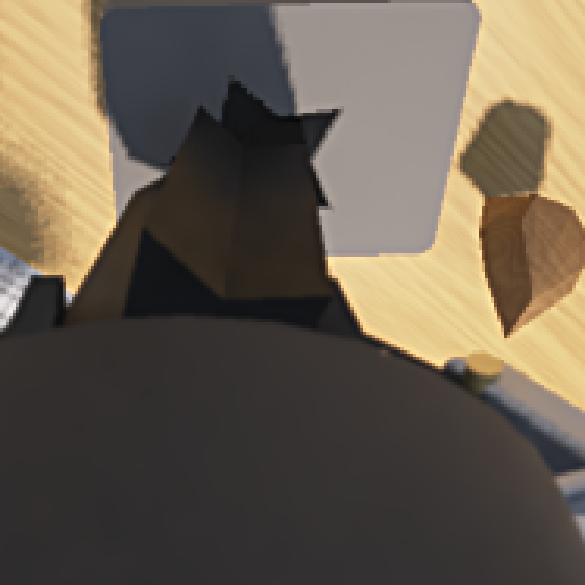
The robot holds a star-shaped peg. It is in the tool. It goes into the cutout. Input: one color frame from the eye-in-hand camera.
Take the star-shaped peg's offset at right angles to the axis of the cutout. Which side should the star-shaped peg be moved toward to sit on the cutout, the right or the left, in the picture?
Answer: right
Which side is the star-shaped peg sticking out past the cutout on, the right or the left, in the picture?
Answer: left
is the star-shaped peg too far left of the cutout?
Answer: yes
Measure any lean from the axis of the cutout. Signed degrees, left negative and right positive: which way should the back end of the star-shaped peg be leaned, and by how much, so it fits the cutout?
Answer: +3°
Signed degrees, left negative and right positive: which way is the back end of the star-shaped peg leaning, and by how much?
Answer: -3°
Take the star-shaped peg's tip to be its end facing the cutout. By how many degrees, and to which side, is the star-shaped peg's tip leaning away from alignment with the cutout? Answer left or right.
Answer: 3 degrees, right
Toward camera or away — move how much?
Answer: 1.4 mm toward the camera.
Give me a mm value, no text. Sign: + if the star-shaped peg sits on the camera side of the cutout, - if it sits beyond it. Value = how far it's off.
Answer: -1.4
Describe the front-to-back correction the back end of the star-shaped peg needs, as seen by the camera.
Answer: Leaning away from the camera
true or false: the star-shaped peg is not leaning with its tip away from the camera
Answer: false
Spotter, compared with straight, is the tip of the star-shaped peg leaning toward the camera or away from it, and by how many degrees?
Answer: Away from the camera, 18°
